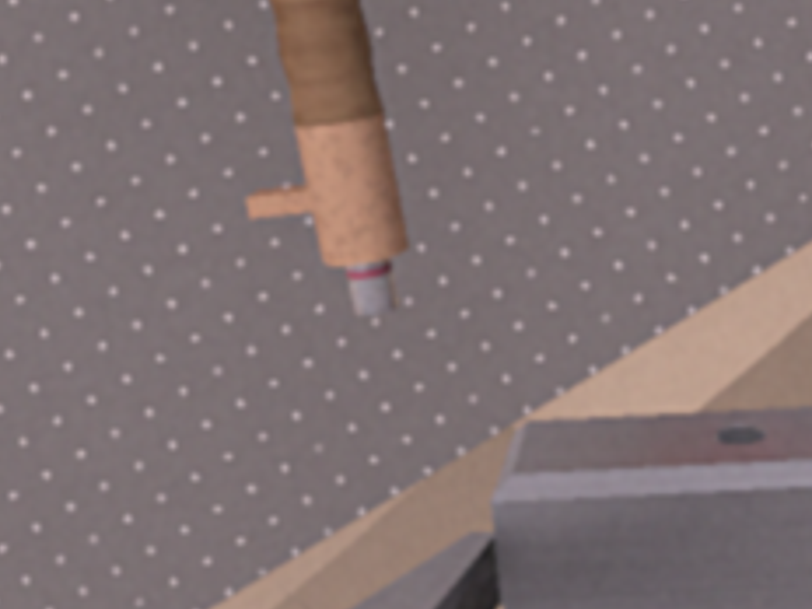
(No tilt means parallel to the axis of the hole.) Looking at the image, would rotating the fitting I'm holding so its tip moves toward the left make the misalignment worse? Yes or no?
No

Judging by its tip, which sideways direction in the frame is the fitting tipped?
Right

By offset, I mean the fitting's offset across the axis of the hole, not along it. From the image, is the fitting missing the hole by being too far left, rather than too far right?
Yes

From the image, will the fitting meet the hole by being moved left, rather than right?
No

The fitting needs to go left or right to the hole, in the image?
Right

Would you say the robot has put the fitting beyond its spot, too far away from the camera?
Yes

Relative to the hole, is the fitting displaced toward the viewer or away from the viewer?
Away from the viewer
